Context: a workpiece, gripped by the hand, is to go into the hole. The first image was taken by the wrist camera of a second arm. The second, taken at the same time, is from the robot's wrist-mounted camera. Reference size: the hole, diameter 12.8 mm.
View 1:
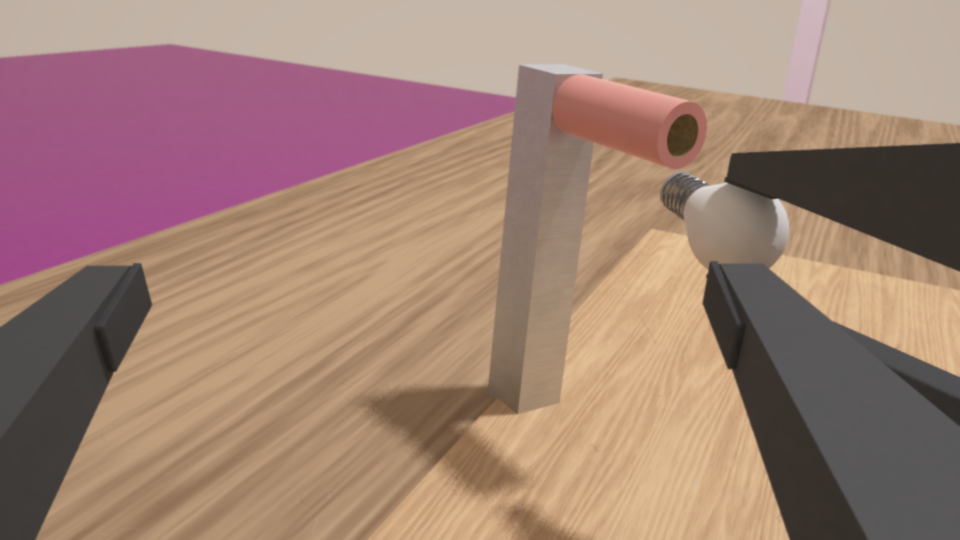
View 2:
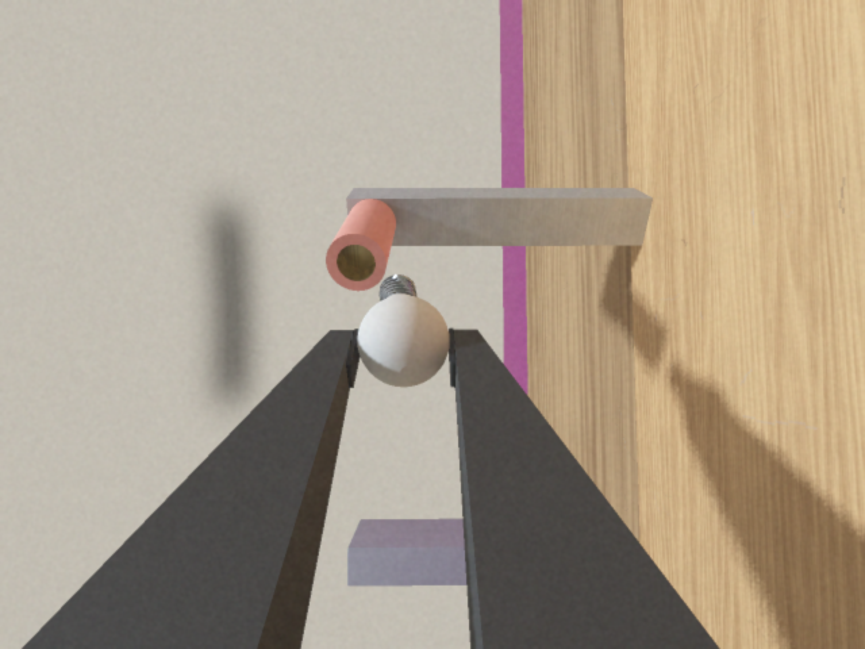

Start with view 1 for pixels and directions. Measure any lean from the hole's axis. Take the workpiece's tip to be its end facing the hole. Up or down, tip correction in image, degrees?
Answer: Down 9°

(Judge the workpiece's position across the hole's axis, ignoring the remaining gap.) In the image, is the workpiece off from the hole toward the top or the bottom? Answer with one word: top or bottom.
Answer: bottom

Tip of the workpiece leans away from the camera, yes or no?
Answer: Yes

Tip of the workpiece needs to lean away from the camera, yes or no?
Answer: No

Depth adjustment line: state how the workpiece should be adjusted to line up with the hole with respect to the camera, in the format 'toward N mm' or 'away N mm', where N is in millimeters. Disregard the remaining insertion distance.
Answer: away 2 mm
